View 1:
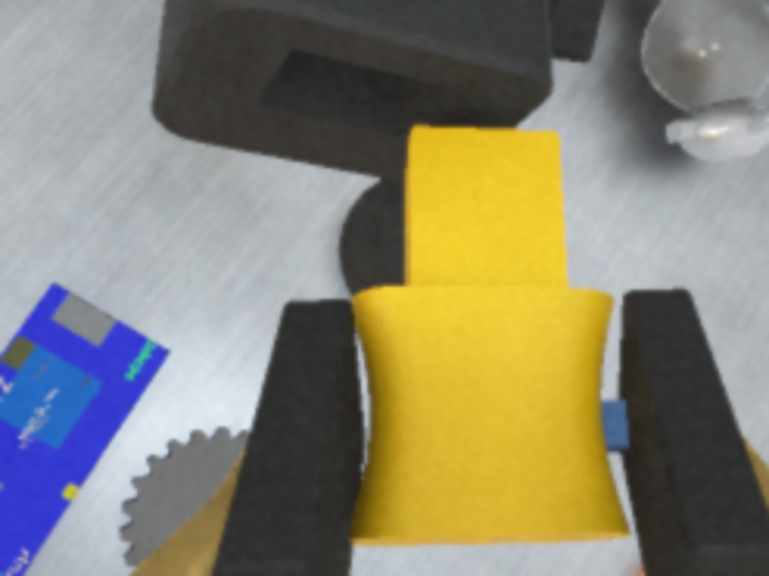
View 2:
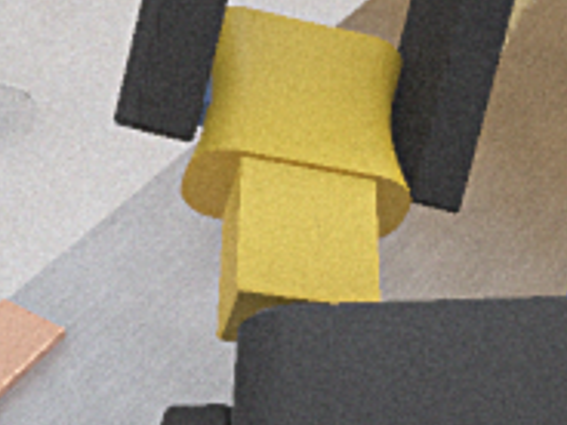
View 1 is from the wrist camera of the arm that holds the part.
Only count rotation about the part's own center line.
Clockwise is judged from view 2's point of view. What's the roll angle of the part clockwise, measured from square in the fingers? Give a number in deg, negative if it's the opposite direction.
-7
